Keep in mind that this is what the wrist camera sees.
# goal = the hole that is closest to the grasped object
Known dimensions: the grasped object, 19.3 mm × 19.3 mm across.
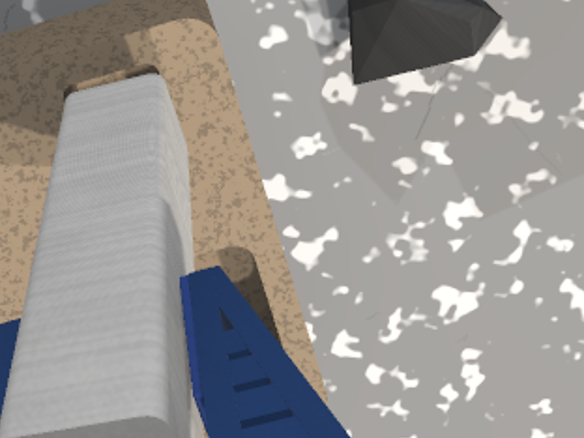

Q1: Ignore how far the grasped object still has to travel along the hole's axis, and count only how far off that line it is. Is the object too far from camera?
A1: No
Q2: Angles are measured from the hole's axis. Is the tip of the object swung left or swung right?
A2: It's swung right.
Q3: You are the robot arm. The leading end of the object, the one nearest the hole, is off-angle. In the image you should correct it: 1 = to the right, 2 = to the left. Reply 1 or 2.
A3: 2
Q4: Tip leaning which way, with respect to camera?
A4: Toward the camera.
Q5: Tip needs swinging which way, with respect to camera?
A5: Away from the camera.
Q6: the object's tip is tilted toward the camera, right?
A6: yes
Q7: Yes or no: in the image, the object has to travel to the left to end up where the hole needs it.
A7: Yes
